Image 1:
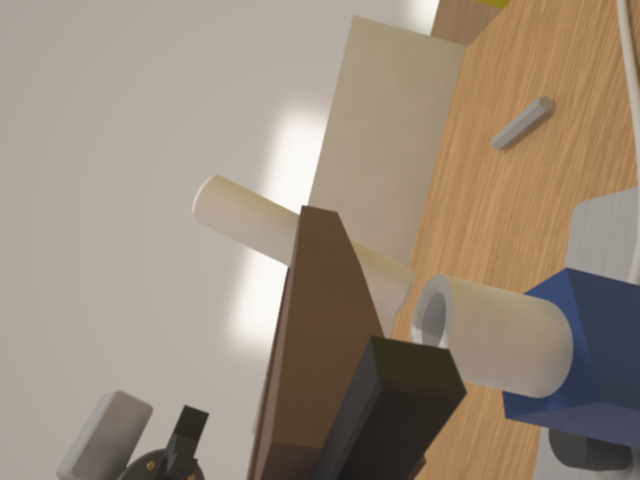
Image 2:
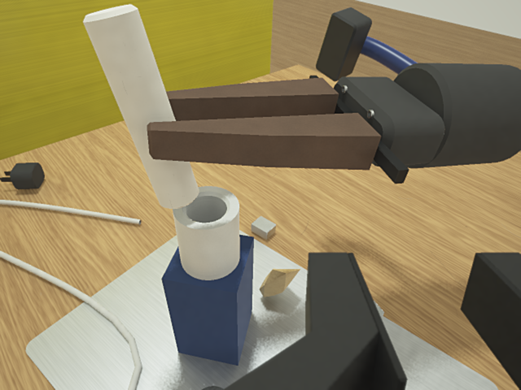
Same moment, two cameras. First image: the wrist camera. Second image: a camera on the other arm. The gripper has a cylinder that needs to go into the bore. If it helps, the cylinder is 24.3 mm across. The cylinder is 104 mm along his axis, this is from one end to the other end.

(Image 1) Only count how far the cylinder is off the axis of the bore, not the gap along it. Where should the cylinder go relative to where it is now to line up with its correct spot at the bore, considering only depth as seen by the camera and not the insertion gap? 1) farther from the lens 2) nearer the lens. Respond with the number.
2

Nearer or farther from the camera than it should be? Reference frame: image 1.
farther

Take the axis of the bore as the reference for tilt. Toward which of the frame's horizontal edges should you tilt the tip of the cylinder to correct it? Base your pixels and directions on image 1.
Toward the top edge

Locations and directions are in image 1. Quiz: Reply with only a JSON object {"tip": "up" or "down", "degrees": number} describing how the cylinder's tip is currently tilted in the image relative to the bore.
{"tip": "down", "degrees": 13}

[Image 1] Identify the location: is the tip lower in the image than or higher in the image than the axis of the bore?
Higher

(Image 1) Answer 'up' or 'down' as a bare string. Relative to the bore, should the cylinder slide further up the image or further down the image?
down

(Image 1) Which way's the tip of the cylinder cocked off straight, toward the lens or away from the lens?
Toward

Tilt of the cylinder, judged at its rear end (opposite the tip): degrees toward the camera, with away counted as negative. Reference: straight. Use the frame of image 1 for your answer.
-4°
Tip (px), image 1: (403, 294)
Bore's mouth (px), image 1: (429, 321)
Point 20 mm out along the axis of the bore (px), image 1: (384, 310)
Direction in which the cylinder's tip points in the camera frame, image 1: [0.90, 0.44, -0.04]
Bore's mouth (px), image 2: (206, 206)
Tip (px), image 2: (180, 198)
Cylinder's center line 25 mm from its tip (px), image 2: (166, 162)
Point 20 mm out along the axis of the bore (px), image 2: (204, 180)
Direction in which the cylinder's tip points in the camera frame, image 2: [0.18, 0.81, 0.55]
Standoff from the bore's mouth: 0.9 cm
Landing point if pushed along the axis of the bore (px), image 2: (181, 210)
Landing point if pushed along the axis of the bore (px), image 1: (422, 299)
